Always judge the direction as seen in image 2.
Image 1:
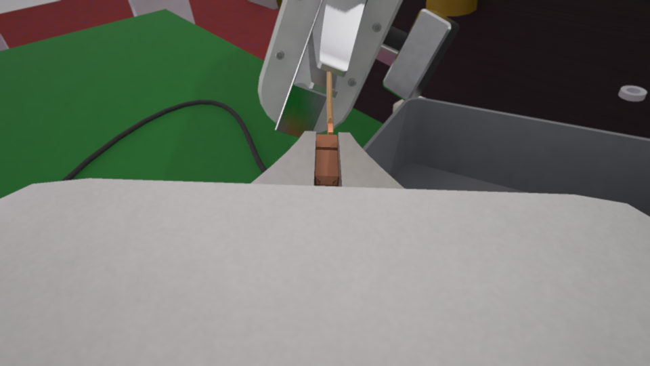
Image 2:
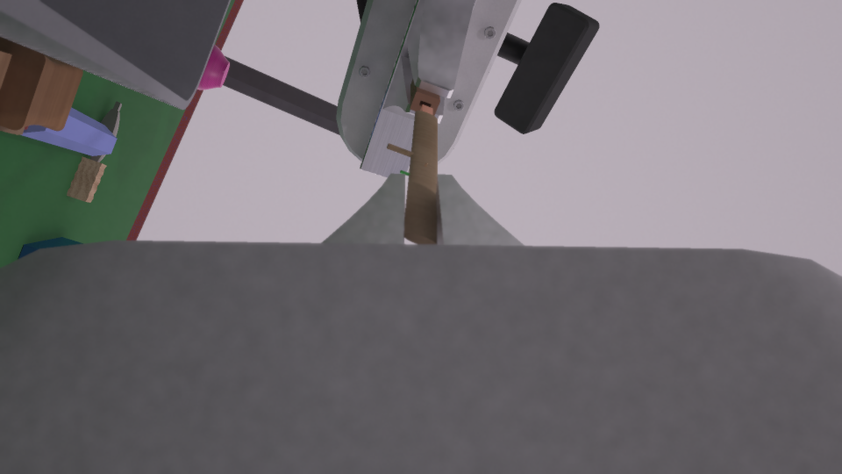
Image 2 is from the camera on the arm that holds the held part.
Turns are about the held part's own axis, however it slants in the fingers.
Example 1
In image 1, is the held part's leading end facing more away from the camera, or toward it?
Toward
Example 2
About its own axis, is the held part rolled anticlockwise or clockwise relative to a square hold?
Clockwise
